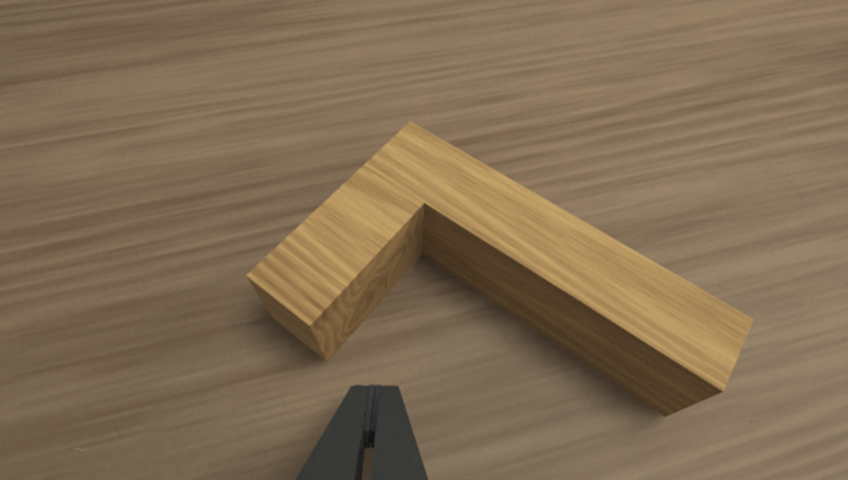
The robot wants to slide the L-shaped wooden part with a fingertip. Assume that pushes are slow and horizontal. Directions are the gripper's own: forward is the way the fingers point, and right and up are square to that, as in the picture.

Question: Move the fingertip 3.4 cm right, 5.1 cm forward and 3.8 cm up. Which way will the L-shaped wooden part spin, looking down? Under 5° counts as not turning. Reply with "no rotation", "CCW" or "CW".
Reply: CW

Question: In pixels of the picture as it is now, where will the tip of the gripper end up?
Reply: (478, 210)

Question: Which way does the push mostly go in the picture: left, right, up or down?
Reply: up

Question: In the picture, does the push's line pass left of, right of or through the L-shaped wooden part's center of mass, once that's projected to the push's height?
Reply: Left of it

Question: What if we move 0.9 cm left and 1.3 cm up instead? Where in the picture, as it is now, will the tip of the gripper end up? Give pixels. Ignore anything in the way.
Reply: (340, 354)
